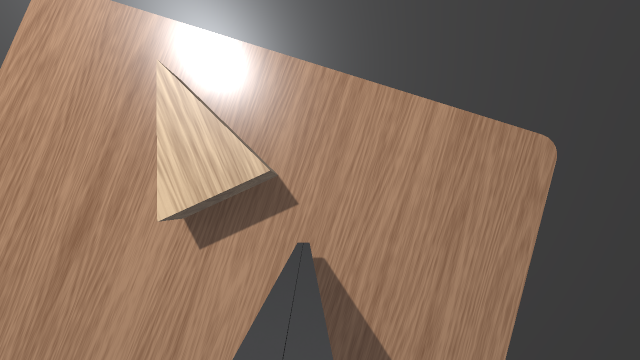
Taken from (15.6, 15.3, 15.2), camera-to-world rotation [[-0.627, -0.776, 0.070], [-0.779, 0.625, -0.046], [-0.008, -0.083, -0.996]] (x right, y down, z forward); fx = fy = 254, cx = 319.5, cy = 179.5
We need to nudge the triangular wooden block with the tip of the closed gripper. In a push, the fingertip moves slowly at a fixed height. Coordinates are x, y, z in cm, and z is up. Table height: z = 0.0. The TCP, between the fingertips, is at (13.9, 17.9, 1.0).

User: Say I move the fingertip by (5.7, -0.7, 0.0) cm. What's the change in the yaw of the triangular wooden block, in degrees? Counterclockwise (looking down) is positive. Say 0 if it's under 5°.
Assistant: 17

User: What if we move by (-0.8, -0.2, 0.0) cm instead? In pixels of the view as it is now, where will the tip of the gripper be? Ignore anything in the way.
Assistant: (315, 264)

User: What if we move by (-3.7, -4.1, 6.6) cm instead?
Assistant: (481, 317)
